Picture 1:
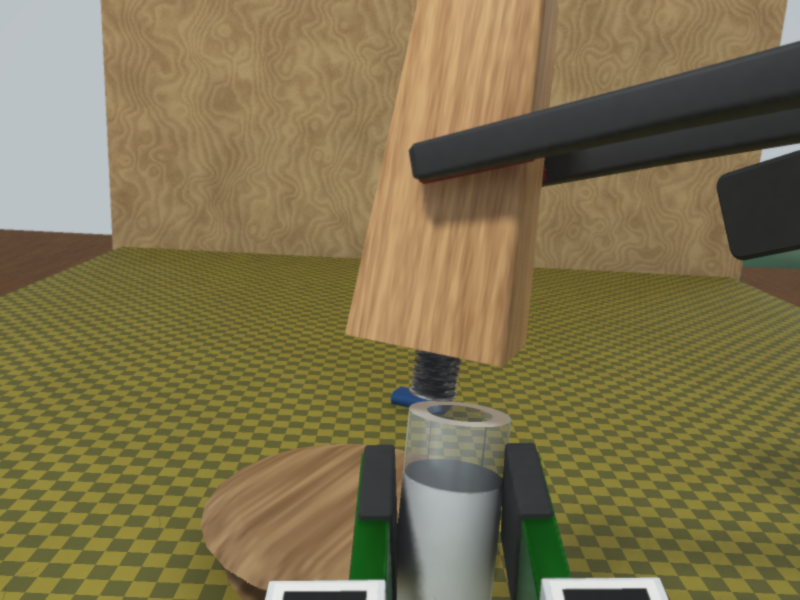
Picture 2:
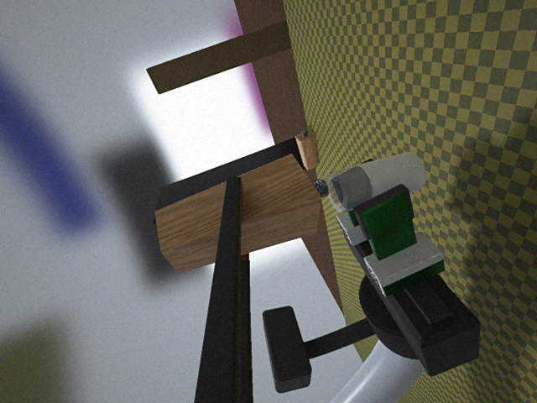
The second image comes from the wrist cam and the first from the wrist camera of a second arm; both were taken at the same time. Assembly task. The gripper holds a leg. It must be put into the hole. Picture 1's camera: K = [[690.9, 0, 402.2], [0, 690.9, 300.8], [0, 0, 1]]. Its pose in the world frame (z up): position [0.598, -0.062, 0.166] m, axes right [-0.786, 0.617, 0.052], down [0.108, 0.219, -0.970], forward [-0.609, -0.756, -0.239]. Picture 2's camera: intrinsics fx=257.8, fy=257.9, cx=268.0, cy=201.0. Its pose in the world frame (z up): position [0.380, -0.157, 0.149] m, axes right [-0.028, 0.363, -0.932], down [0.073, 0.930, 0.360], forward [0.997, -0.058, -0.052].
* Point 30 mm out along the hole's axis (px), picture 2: x=278, y=208
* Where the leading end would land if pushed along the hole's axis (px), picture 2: x=330, y=185
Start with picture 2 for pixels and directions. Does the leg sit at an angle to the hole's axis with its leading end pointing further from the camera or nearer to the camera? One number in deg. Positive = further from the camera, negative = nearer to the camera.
0
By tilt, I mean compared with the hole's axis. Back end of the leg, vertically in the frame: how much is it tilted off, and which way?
4°, down
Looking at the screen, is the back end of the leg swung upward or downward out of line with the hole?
downward
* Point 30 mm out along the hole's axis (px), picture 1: x=475, y=267
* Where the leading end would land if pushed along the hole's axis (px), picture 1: x=430, y=409
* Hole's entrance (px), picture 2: x=335, y=192
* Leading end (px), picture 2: x=324, y=187
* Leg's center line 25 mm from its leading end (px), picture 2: x=279, y=203
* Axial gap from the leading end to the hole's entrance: 3.1 mm
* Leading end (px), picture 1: x=432, y=394
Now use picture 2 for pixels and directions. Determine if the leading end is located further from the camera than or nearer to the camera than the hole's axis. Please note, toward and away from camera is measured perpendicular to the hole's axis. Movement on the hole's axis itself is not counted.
Further
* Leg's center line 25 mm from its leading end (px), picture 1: x=451, y=274
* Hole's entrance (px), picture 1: x=459, y=413
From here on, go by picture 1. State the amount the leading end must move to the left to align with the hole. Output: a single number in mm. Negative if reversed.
-6.0
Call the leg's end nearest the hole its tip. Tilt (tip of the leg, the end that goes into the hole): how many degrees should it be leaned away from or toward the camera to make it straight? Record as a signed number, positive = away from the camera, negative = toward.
-3°
